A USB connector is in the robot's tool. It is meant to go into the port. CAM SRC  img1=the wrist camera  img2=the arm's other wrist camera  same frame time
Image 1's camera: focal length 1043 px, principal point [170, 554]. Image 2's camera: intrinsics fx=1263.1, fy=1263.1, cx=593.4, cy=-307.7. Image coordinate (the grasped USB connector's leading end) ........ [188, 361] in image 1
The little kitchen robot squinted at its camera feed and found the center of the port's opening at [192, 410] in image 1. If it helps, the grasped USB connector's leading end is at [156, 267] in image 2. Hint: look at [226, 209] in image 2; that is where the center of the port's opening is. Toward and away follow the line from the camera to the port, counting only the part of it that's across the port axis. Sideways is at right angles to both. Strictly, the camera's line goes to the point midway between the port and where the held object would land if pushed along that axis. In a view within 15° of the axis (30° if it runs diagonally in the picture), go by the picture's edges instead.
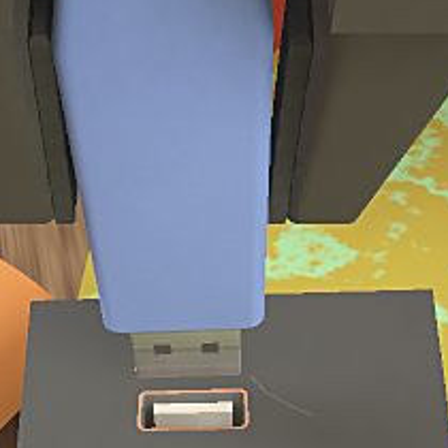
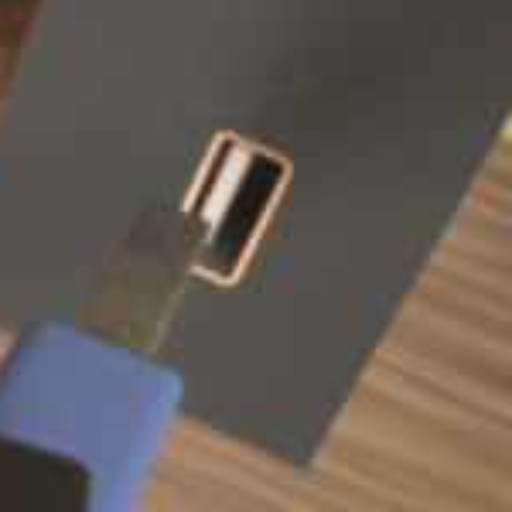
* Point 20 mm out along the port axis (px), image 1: [185, 299]
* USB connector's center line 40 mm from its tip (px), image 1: [167, 76]
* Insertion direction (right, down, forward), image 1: [0.06, 0.45, 0.89]
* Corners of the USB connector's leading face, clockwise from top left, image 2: [152, 193], [215, 220], [161, 337], [100, 312]
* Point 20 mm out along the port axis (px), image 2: [89, 461]
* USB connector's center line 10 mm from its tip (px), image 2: [89, 398]
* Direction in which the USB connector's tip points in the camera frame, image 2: [0.09, -0.36, 0.93]
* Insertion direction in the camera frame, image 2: [0.12, -0.34, 0.93]
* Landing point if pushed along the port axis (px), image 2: [196, 198]
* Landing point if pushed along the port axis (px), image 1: [190, 394]
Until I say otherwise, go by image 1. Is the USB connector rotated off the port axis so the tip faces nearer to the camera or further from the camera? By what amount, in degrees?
Further, 2 degrees
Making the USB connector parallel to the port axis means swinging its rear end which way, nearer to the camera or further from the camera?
Further
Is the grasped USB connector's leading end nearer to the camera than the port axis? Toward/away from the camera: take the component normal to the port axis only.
No
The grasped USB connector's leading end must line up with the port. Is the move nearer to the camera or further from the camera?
Nearer
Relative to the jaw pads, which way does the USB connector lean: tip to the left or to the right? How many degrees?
Right, 3 degrees
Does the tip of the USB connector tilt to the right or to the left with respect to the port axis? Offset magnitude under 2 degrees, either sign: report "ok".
ok
